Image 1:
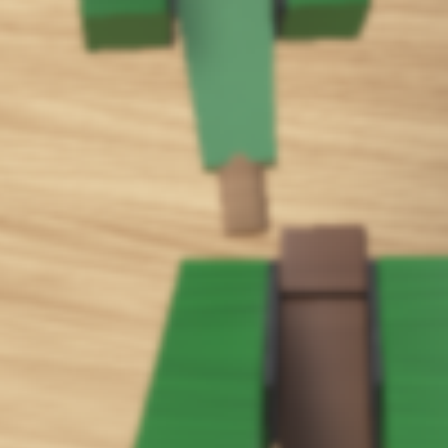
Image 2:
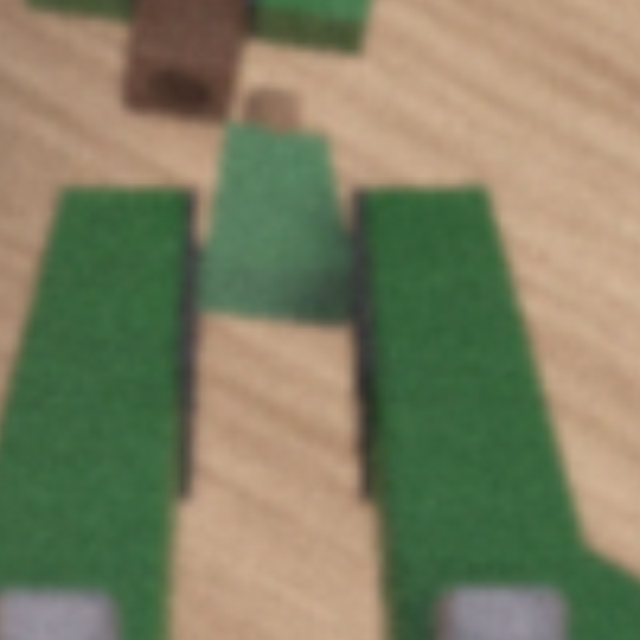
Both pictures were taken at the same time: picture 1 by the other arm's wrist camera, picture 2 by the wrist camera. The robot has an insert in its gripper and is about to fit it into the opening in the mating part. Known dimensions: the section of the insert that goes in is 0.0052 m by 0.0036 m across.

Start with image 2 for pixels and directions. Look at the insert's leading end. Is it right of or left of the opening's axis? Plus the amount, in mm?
8.1 mm right

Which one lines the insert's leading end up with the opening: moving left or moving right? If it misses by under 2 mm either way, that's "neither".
left

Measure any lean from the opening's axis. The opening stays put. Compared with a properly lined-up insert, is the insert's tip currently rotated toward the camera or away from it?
The tip is rotated 20° away from the camera.

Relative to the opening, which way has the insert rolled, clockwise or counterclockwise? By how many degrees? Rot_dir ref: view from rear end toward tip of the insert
Can't tell exactly from this view: somewhere between 6° clockwise and 29° counterclockwise. A closer look or another angle would help.

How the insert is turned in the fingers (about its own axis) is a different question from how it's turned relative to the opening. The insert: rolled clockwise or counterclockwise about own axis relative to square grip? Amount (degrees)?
Can't tell exactly from this view: somewhere between 16° clockwise and 19° counterclockwise. I'd look again from closer, or from another side.
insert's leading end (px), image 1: (247, 233)
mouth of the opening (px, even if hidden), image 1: (322, 243)
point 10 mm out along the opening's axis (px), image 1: (322, 168)
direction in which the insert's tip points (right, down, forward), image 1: [0.11, 0.98, -0.16]
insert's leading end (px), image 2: (273, 106)
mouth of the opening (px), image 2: (177, 90)
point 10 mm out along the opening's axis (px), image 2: (158, 178)
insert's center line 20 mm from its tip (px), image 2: (274, 224)
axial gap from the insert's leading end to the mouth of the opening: 0.8 mm
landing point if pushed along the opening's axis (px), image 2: (274, 99)
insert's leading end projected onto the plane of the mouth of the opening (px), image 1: (247, 240)

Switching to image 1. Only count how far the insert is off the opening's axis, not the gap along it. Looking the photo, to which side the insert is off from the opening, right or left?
Left

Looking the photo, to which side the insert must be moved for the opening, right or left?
Right
